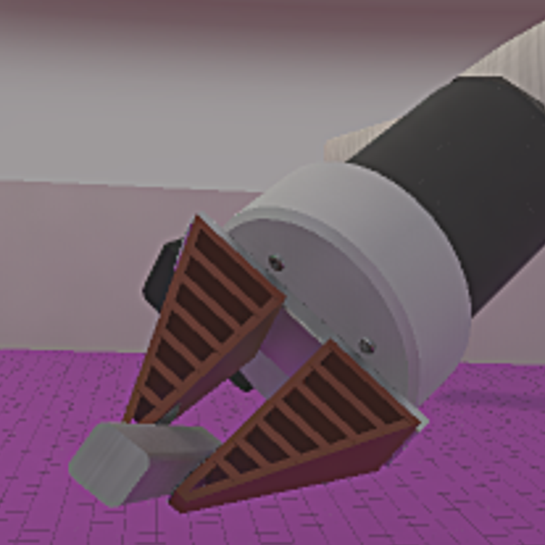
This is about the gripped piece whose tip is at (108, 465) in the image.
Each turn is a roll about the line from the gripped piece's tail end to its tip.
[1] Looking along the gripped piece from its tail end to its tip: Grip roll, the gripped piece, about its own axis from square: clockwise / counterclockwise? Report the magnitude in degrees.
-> clockwise, 4°
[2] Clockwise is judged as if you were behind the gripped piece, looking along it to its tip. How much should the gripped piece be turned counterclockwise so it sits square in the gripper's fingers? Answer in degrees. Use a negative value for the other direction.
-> 4
